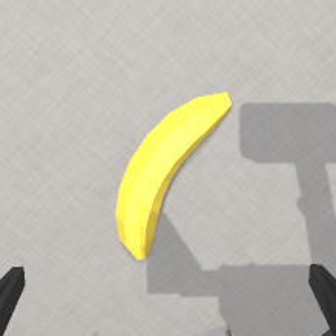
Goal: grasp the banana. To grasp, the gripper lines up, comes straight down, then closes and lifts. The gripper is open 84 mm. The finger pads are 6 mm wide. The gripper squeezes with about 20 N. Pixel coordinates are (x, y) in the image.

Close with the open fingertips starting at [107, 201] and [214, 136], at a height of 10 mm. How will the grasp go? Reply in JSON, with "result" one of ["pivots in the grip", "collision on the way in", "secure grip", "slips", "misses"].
{"result": "secure grip"}
